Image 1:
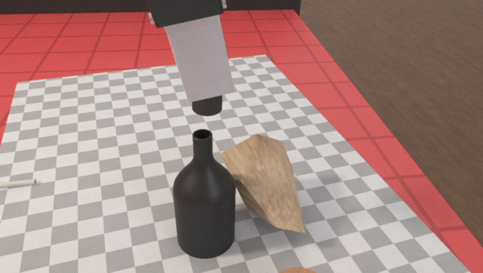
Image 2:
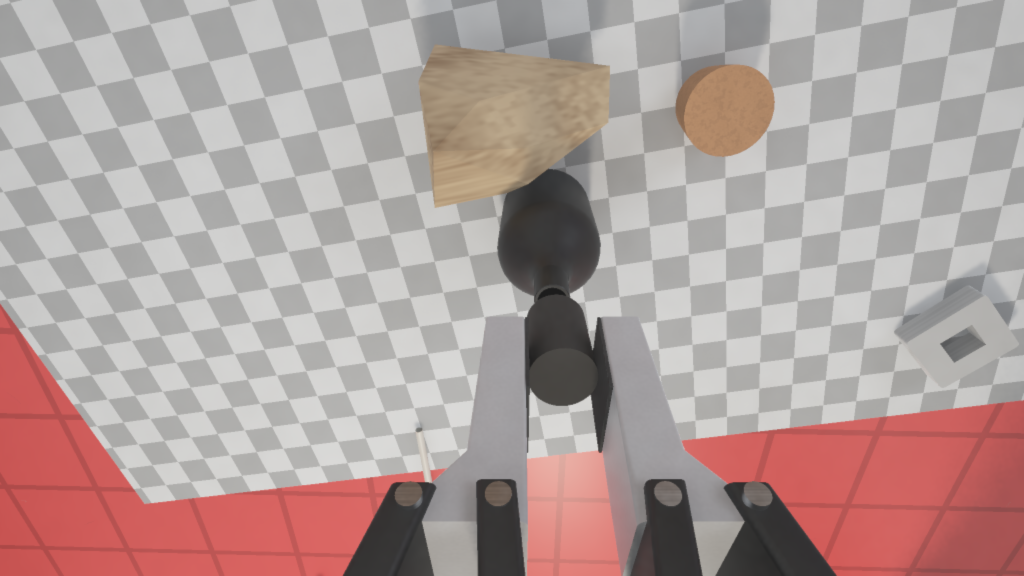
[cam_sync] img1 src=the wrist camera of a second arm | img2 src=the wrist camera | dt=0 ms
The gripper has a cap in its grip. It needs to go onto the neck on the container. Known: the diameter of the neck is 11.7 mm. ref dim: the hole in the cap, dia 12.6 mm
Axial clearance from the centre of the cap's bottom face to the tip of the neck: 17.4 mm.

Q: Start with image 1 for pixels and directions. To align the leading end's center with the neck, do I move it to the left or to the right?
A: left

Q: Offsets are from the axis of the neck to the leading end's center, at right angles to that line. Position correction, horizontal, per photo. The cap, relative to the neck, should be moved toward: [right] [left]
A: Left

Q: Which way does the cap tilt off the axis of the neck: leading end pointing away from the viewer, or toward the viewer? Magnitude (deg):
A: away, 1.4°

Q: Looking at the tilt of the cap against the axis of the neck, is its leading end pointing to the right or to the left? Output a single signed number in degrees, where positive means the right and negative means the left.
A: -1.5
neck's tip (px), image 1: (202, 134)
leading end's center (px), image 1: (207, 108)
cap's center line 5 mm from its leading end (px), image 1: (207, 100)
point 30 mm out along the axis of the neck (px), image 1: (200, 88)
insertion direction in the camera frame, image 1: [-0.03, 0.82, 0.57]
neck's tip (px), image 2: (552, 300)
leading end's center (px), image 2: (555, 320)
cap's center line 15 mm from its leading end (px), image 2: (559, 348)
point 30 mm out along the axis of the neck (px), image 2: (556, 354)
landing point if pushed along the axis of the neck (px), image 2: (553, 292)
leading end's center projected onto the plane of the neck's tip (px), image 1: (207, 134)
